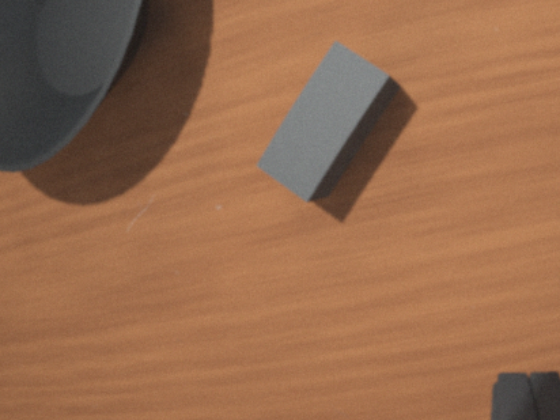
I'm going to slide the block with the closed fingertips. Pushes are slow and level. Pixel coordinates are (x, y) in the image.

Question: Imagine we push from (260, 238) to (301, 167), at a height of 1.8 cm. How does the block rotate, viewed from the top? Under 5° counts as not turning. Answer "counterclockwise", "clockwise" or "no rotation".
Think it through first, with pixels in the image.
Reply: In the image, it goes mostly up.
The center of mass is at (330, 123).
The push's line passes through the center of mass.
Pushing up, through the center of mass, slides it with almost no turn.
Answer: no rotation
